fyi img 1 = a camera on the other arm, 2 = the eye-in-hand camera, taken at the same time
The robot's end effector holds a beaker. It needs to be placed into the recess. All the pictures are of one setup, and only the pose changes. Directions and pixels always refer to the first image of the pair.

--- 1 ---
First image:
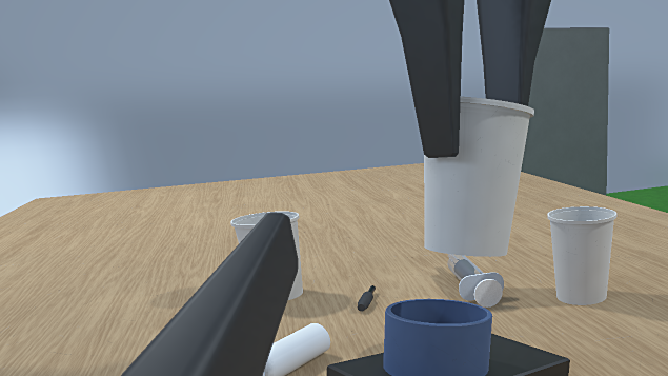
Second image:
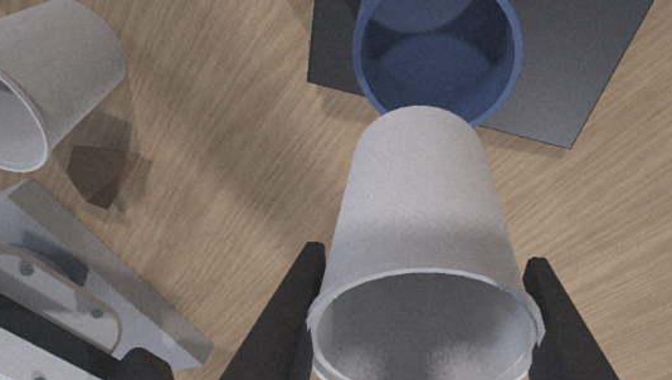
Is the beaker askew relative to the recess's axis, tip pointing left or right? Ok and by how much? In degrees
1° left

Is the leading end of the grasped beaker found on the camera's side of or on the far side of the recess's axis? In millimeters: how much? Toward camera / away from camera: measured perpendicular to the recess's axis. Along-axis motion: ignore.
11 mm to the camera's side

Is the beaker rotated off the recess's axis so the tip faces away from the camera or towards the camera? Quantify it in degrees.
1° towards

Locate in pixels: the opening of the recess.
(439, 311)

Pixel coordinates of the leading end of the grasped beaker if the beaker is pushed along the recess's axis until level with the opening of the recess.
(461, 318)

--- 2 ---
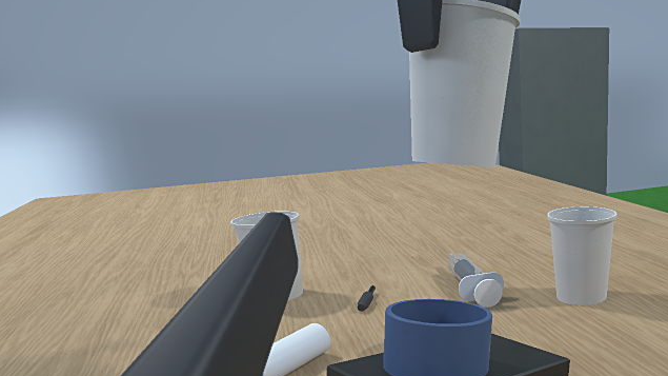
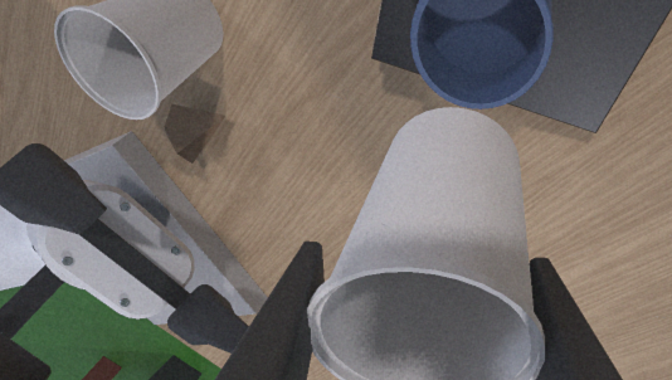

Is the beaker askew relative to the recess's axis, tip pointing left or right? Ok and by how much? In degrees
0°

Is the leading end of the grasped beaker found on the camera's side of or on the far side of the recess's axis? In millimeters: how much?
4 mm to the camera's side

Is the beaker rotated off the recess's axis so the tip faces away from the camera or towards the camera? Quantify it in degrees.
0°

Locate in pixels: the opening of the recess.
(439, 311)

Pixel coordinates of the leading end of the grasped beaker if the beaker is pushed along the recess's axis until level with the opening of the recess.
(445, 313)
